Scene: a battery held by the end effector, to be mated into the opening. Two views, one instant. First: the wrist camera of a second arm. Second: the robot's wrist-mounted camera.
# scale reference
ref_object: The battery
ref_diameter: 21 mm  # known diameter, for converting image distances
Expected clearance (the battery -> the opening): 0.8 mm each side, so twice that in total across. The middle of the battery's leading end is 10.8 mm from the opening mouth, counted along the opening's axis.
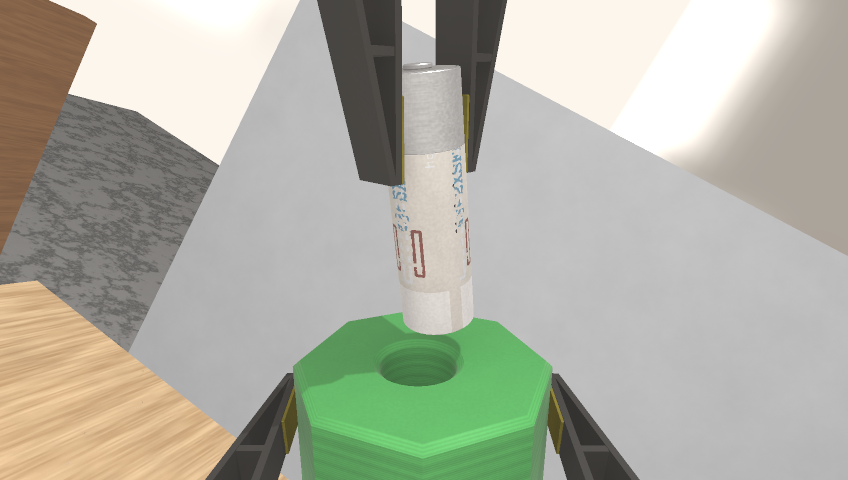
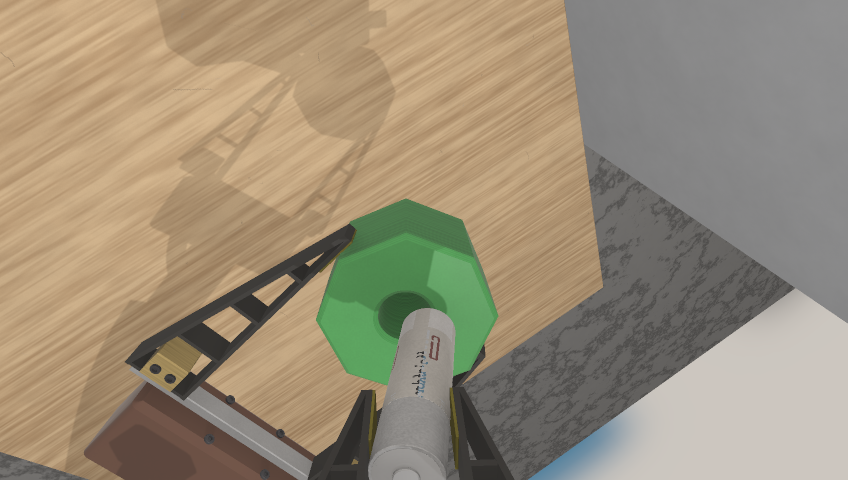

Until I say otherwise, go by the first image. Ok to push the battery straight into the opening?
Not yet. Swing the battery's back end 5° right and 5° away from the camera, pivoting on its leading end. Move the battery 5.8 mm left and 7.0 mm toward the camera. Then guide it straight in.
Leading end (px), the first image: [438, 316]
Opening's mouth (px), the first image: [418, 360]
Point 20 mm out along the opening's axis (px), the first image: [418, 296]
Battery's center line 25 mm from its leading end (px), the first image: [431, 238]
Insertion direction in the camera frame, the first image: [0.00, 0.96, 0.29]
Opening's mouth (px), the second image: [405, 318]
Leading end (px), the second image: [428, 331]
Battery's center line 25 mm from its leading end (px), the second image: [422, 370]
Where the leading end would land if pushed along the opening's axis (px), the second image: [427, 316]
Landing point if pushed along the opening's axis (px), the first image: [438, 348]
